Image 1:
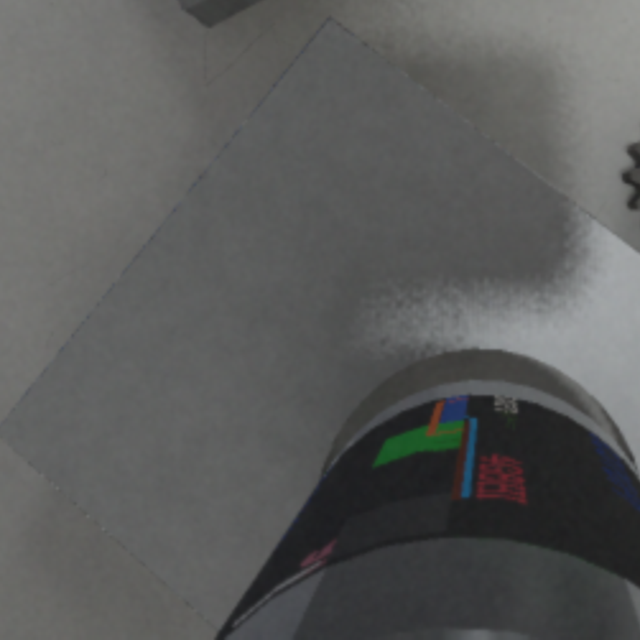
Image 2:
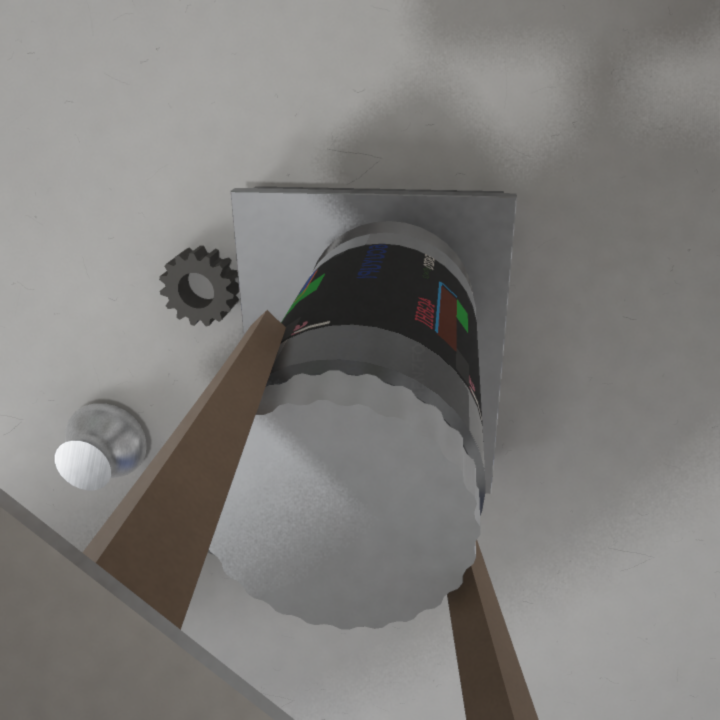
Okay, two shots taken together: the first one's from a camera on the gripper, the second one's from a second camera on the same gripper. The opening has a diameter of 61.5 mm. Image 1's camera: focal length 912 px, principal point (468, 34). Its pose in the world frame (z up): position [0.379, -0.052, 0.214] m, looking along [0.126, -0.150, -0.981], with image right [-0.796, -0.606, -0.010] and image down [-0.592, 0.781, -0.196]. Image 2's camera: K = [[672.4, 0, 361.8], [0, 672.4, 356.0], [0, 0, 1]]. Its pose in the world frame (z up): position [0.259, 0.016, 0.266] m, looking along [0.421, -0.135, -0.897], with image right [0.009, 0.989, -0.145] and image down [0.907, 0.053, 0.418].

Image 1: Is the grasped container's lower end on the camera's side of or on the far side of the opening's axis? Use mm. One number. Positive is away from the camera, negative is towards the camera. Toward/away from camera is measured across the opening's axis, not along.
2
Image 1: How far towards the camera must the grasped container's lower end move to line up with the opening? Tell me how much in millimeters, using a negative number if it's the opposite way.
2
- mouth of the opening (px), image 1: (480, 524)
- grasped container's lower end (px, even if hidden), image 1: (482, 571)
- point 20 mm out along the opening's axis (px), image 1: (480, 565)
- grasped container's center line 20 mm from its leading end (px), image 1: (480, 625)
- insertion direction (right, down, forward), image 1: [0.01, 0.20, 0.98]
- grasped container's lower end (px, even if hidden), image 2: (387, 316)
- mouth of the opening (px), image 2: (389, 303)
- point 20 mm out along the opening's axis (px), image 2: (383, 323)
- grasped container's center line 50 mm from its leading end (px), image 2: (370, 384)
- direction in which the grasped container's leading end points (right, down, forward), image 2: [0.13, -0.43, 0.89]
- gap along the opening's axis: 17 mm
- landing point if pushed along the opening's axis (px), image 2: (392, 299)
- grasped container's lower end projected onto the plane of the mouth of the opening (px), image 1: (482, 536)
